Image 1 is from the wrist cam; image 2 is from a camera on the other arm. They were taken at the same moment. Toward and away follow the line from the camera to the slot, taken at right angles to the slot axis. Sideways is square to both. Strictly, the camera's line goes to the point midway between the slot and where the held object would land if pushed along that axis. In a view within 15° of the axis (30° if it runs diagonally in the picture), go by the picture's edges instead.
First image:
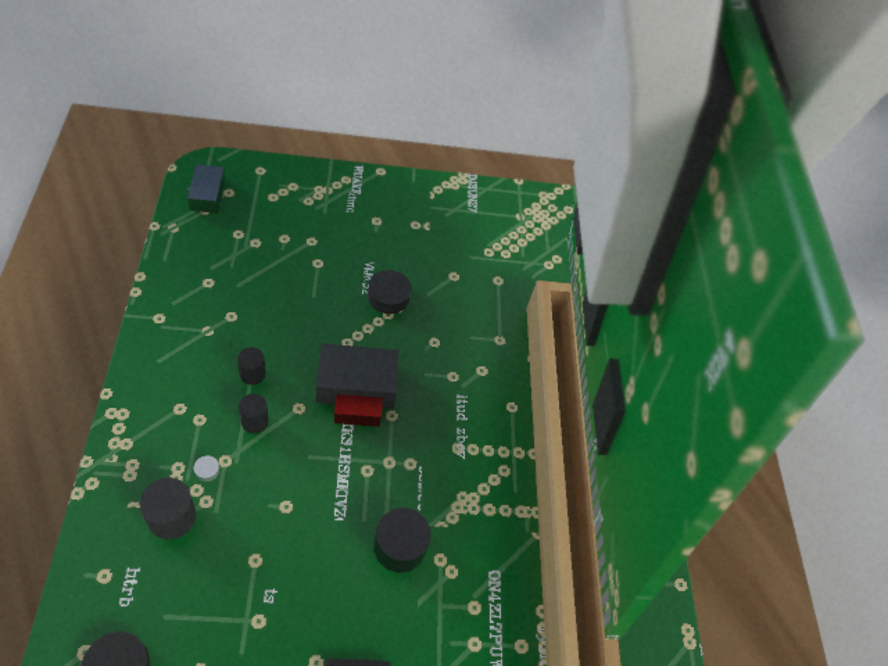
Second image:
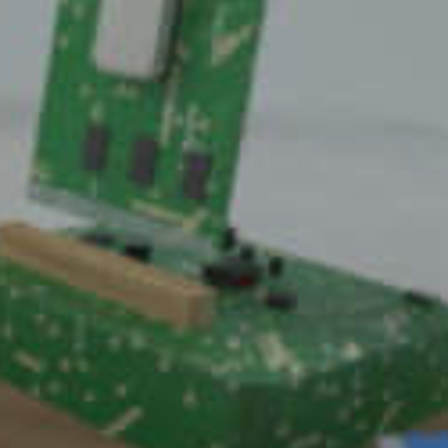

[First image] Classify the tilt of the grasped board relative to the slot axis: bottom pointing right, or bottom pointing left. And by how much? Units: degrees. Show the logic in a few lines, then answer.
Bottom at (589, 408)
50 mm back along its center line: (705, 79)
If it were straight, that would be at (781, 86)
The difference has a component of 67.1 px left
At about 13.69 px/mm, that's 67.1 / 13.69 = 4.9 mm
Its upper end leans asin(4.9 / 50) = 6° that way, so its bottom points right
Answer: Right, 6 deg

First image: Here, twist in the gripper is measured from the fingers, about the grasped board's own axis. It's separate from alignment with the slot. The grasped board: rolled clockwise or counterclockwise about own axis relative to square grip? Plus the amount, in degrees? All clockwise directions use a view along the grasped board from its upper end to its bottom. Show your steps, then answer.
Across its bottom, its midline runs from (582, 408) to (595, 408)
Square in the fingers, that would run from (582, 408) to (595, 408)
So it's rolled about 0°
Answer: 0 deg

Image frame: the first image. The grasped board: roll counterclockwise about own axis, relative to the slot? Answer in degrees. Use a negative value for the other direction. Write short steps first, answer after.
Across its bottom, its midline runs from (582, 408) to (595, 408)
Matched to the slot, that would run from (582, 408) to (595, 408)
So it's rolled about 0°
Answer: 0

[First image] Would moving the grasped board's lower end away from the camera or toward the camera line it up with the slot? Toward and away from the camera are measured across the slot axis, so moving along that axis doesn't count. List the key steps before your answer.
The first image: bottom at (589, 408), slot at (575, 467)
The second image: bottom at (115, 227), slot at (97, 253)
Let g be the gap along the axis, d the offset away from the first image's camera, and s the offset to the right in the first image
s ≈ -2.4 mm
In the first image it looks 7.1 mm out along the axis: 0.5 g + 0.87 d + 0.02 s = 7.1
In the second image it looks 5.5 mm out along the axis: 0.97 g - 0.26 d - 0.05 s = 5.5
Solving: g = 6.7 mm, d = 4.4 mm
Answer: Toward

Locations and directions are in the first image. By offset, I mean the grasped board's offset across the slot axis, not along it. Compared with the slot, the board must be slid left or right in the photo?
Right

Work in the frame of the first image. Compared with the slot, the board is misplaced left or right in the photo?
Left
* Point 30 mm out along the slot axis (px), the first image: (658, 339)
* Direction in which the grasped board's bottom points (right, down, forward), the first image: [-0.02, 0.57, 0.82]
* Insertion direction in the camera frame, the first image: [-0.14, 0.56, 0.82]
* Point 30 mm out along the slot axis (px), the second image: (109, 110)
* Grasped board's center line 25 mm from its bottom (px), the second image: (135, 106)
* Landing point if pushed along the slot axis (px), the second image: (112, 259)
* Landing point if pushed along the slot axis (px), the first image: (574, 433)

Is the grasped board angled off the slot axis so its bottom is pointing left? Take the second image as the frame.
Yes

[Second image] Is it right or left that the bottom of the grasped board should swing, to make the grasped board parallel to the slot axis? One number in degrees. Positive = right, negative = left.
5

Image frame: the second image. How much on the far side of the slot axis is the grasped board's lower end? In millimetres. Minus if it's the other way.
-3.8

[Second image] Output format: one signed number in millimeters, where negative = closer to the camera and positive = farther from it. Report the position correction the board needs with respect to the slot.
3.8

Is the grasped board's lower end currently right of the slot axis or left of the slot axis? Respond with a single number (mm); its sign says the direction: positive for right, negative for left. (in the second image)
3.3

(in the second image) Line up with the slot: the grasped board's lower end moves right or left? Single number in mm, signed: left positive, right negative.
3.3
